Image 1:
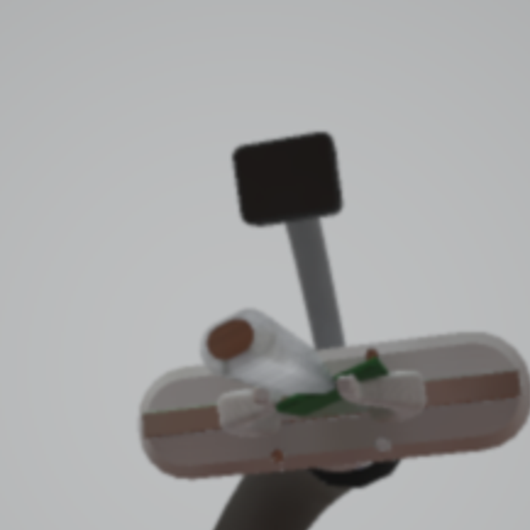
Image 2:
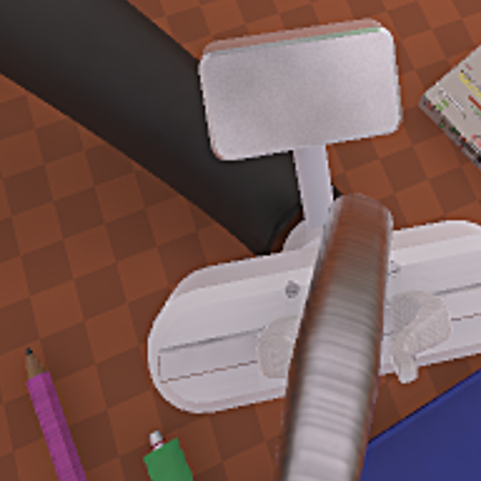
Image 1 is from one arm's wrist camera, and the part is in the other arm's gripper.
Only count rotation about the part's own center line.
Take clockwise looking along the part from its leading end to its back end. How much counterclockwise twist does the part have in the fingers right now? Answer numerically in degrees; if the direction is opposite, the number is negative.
18

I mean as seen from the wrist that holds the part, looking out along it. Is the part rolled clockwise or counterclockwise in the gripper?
clockwise

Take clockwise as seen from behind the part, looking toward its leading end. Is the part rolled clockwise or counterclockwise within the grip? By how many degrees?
18° clockwise
